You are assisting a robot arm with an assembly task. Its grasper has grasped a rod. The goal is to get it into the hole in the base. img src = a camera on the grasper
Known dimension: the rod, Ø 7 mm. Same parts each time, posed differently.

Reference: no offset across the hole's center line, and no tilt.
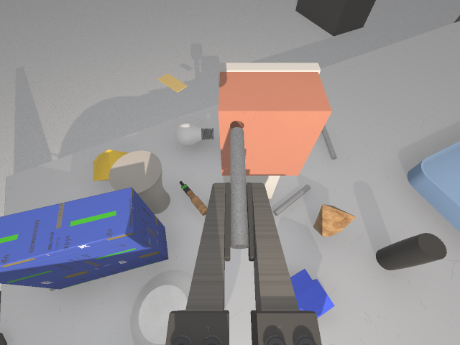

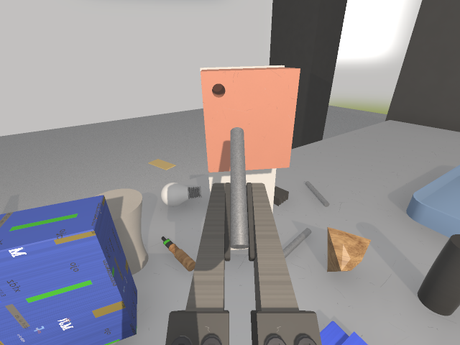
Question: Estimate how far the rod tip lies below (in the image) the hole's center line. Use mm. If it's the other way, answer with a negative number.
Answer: 17.8

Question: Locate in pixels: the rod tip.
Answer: [237, 132]

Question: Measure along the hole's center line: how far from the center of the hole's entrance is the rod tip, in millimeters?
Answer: Can't tell exactly from nearly end-on: probably 18 to 32 mm. A look from the side would settle it.

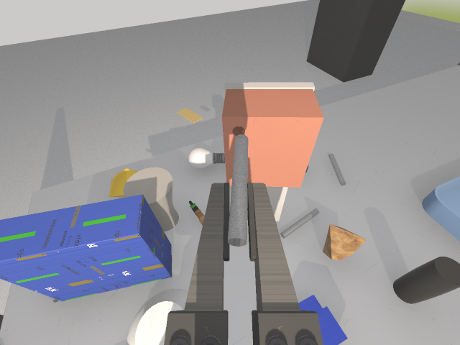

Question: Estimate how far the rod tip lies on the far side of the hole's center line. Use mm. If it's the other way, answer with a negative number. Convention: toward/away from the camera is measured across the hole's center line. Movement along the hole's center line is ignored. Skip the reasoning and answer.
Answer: -4.3

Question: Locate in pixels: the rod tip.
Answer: [241, 139]

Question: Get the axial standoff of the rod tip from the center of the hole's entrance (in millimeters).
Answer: 12.4 mm

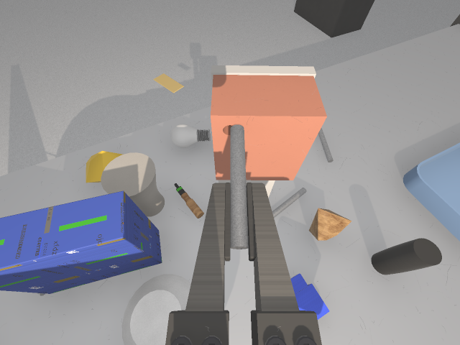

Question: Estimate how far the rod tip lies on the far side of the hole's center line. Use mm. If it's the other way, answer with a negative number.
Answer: -1.2

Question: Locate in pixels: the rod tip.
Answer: [237, 129]

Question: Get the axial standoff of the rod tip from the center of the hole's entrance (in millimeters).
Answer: 0.4 mm

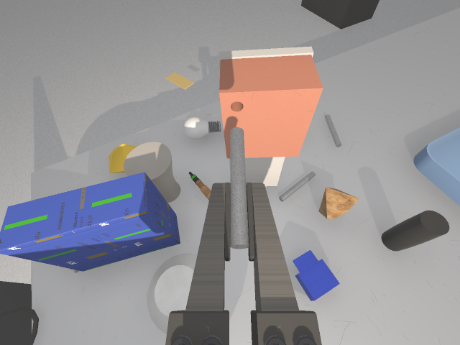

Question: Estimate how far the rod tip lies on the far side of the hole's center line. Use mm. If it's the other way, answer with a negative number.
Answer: -2.7

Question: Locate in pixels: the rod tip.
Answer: [237, 132]

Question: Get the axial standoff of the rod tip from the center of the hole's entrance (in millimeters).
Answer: 22.1 mm
